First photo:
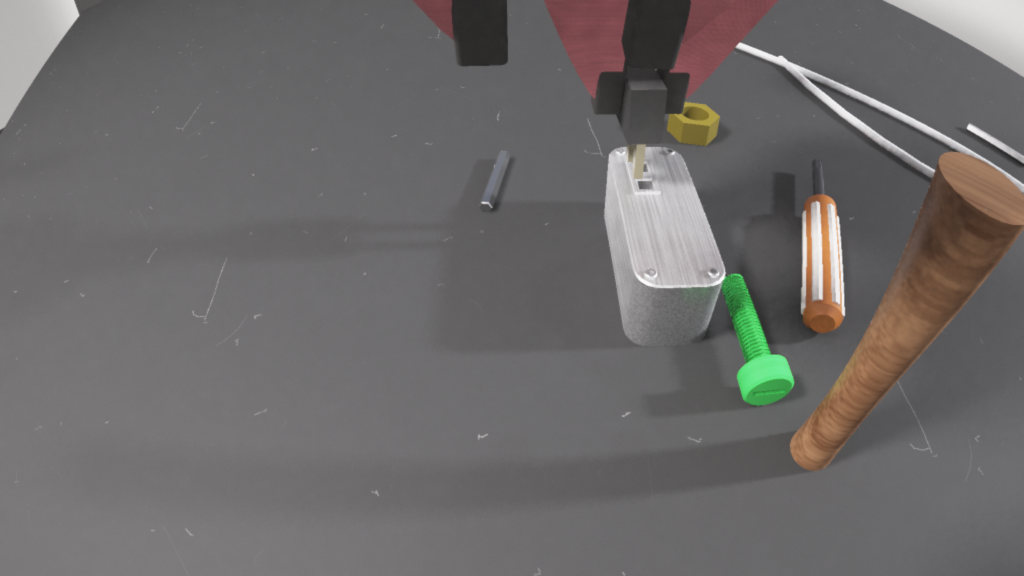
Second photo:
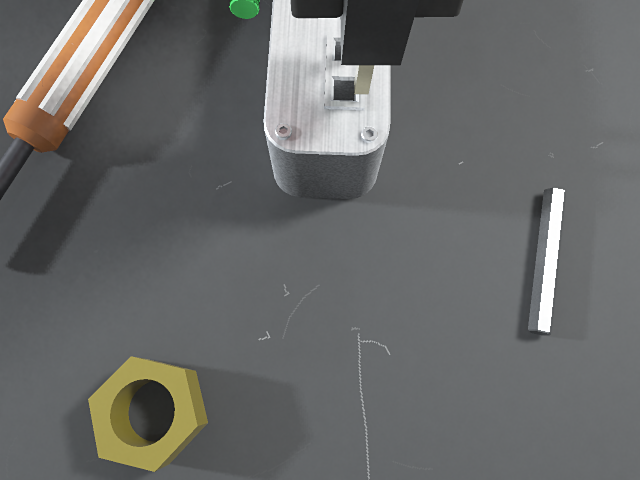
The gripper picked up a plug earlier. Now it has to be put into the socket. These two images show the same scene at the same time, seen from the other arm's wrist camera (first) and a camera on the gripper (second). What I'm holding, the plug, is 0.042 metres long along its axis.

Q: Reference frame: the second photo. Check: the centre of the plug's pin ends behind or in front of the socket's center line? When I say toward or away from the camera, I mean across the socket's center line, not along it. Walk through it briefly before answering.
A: The second photo: leading end at [360, 67], socket at [345, 68]
The first photo: leading end at [634, 167], socket at [643, 175]
Let g be the gap along the axis, d the offset away from the second photo's camera, and s the offset to the right in the second photo
s ≈ 3.9 mm
In the second photo it looks 0.6 mm out along the axis: 0.56 g + 0.83 d - 0.02 s = 0.6
In the first photo it looks 2.4 mm out along the axis: 0.82 g - 0.56 d - 0.1 s = 2.4
Solving: g = 2.7 mm, d = -1.0 mm
So: in front
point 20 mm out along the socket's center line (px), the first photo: [648, 133]
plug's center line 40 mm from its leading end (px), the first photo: [640, 79]
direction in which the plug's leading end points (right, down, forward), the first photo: [0.07, 0.68, 0.73]
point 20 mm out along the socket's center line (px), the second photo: [350, 17]
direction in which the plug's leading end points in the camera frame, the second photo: [-0.02, 0.27, 0.96]
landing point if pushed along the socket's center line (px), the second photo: [359, 73]
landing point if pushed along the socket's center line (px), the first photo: [633, 173]
